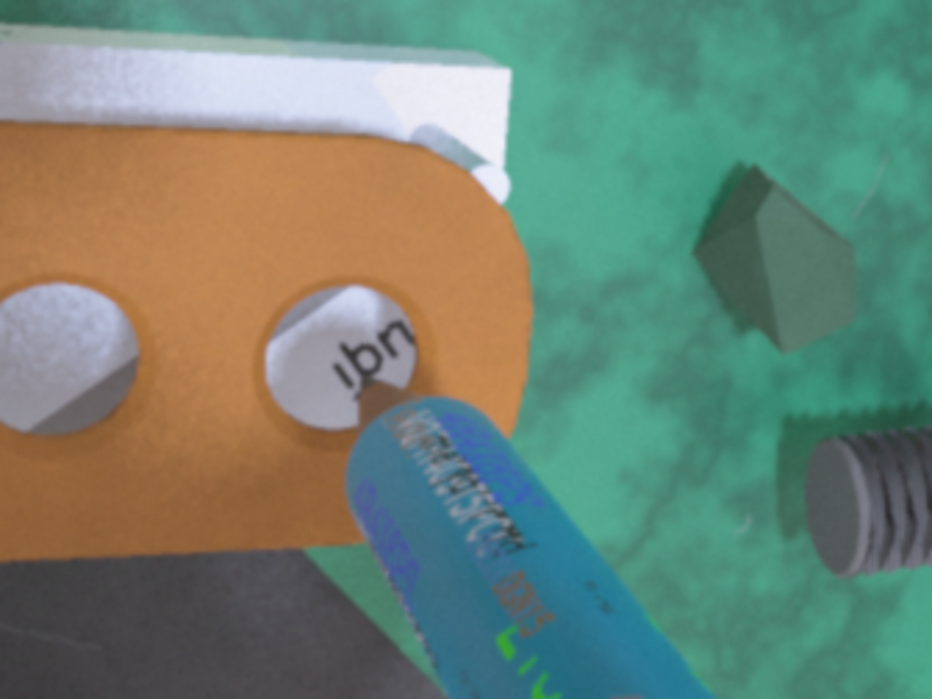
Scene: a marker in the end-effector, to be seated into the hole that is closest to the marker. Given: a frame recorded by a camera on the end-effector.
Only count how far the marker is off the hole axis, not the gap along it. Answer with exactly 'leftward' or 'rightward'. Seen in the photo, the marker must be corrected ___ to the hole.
leftward
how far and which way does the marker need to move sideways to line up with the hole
1 mm left
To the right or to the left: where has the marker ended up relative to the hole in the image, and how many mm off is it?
To the right, 1 mm
